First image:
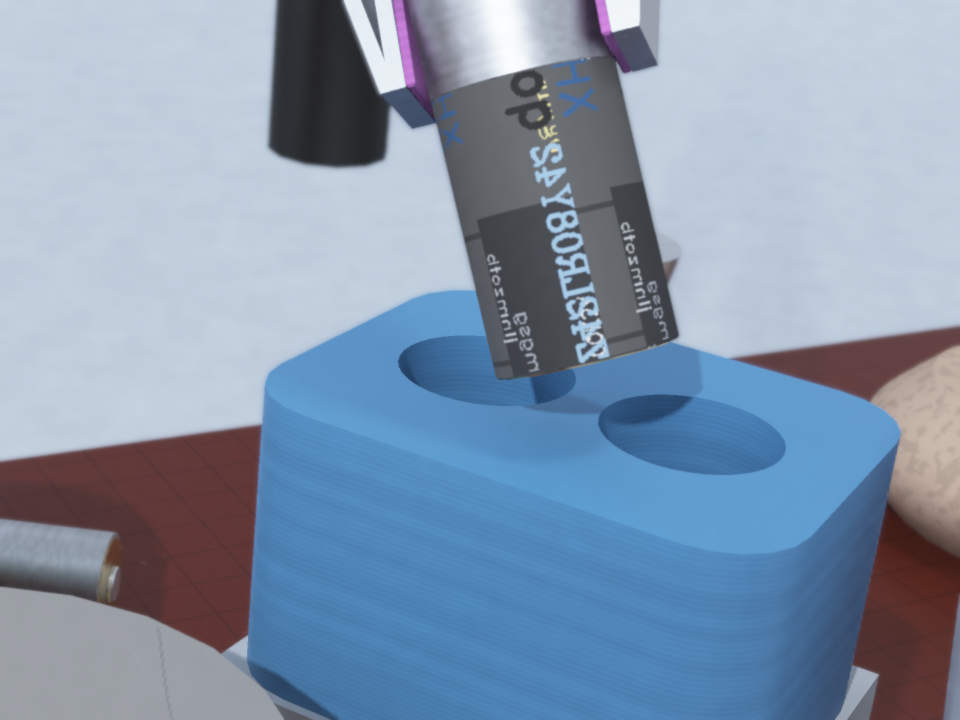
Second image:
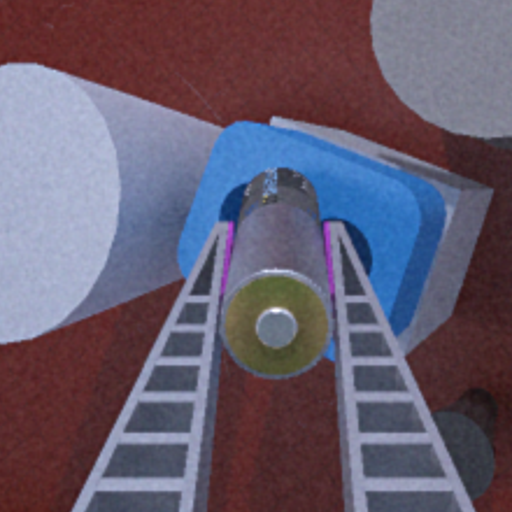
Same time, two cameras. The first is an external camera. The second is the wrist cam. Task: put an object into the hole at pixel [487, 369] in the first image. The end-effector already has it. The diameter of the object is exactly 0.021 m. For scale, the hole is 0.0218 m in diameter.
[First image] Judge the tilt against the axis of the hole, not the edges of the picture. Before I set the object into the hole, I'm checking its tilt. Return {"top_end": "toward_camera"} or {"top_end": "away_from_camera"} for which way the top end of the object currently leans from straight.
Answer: {"top_end": "away_from_camera"}
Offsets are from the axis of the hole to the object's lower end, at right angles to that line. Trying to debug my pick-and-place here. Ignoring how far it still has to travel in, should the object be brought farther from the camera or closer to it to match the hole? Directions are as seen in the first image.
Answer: Farther
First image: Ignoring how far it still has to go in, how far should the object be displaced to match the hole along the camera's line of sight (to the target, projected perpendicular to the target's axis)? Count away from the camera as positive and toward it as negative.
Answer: +15.5 mm
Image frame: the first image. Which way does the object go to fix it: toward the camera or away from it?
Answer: Away from the camera, 15.5 mm.
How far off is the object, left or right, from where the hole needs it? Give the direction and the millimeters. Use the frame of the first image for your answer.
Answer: 11.6 mm right
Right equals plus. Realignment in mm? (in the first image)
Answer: -11.6 mm
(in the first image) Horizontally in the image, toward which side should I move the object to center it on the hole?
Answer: The left.
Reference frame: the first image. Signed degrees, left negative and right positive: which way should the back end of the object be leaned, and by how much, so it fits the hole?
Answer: +20°
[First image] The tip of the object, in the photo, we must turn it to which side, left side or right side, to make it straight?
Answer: left
